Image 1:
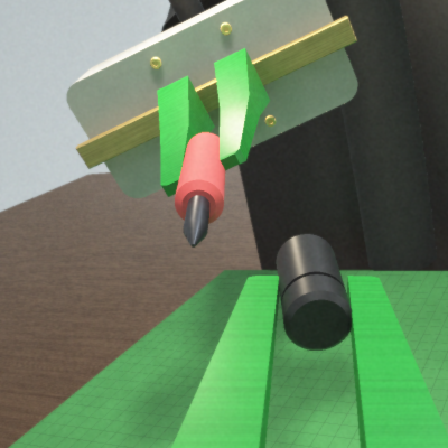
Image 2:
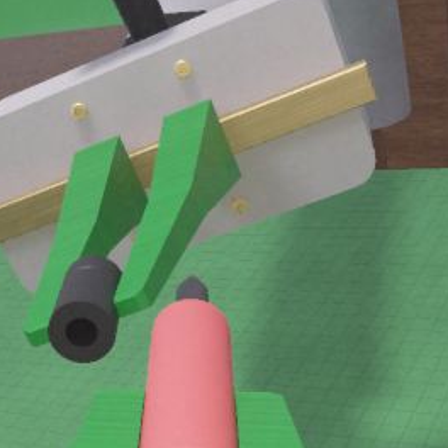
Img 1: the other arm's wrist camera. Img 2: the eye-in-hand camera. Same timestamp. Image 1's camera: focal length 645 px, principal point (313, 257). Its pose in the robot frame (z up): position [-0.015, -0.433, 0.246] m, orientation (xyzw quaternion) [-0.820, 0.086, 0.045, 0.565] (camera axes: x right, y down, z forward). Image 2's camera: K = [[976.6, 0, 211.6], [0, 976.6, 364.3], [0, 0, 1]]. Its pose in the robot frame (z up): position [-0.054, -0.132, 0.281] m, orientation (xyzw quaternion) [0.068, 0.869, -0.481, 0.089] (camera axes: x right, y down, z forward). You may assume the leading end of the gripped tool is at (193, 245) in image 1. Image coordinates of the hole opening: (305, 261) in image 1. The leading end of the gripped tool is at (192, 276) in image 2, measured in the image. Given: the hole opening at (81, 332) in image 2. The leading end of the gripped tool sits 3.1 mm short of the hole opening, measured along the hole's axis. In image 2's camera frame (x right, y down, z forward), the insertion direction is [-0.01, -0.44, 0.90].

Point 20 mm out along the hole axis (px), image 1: (298, 226)
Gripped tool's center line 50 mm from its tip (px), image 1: (203, 173)
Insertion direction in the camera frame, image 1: [0.11, 0.44, -0.89]
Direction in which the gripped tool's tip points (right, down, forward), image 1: [0.11, 0.44, -0.89]
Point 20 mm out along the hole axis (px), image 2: (69, 379)
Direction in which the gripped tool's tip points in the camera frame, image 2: [-0.01, -0.44, 0.90]
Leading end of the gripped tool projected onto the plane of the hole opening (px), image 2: (192, 270)
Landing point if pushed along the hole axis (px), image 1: (192, 251)
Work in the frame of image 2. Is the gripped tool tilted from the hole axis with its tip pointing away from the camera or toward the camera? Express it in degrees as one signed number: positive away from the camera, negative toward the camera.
0.0
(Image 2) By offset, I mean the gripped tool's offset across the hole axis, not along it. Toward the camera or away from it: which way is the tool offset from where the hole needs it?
Toward
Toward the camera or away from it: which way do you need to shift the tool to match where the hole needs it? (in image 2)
Away
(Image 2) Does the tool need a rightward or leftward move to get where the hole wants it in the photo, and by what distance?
Leftward, 19.2 mm
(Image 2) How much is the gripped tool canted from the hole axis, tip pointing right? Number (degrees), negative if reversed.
0.0
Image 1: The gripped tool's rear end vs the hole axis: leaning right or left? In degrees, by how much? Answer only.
0.0°
